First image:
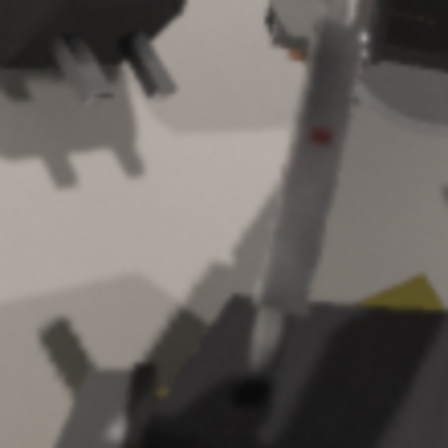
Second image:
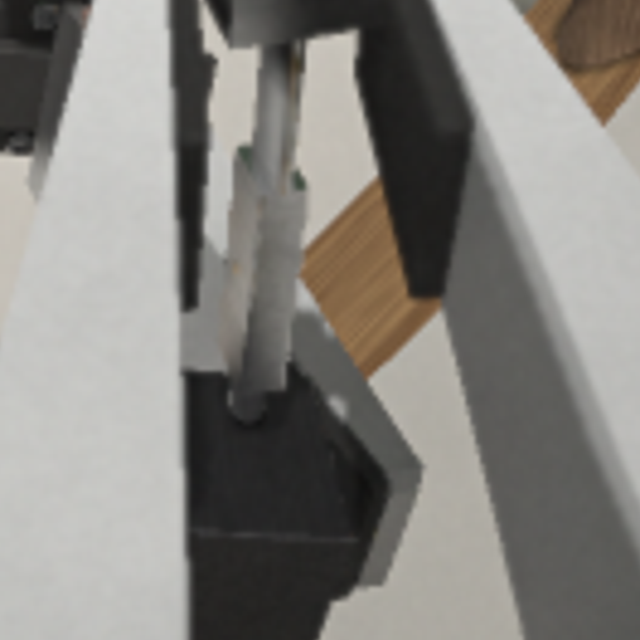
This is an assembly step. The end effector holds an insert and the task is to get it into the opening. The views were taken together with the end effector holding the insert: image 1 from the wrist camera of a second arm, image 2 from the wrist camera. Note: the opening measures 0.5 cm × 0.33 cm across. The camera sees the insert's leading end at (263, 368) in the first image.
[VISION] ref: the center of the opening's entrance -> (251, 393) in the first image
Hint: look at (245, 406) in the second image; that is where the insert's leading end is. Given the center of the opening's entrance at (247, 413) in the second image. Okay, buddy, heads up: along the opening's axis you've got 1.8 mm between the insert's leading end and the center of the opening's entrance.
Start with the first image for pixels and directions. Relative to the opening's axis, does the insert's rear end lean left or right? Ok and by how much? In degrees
12 degrees right
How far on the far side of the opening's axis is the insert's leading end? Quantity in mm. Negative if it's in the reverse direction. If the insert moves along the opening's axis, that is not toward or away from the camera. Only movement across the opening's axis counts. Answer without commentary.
1
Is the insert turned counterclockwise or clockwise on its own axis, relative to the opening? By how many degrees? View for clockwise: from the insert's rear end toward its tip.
Unclear from this view: probably between 16 degrees clockwise and 19 degrees counterclockwise. A closer look or another angle would help.
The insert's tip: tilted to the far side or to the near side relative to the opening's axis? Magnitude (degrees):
12 degrees to the near side
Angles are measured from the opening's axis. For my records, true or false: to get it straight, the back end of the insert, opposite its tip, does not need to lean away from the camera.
True
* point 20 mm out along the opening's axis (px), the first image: (253, 172)
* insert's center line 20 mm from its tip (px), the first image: (316, 140)
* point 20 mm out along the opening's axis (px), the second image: (295, 235)
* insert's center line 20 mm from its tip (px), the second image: (263, 254)
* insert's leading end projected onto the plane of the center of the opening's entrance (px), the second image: (241, 421)
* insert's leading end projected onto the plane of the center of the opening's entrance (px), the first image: (263, 386)
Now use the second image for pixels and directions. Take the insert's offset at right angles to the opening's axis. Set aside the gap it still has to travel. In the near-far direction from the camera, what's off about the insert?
It's too near the camera.
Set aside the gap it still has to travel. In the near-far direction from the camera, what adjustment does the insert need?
Move it farther from the camera.
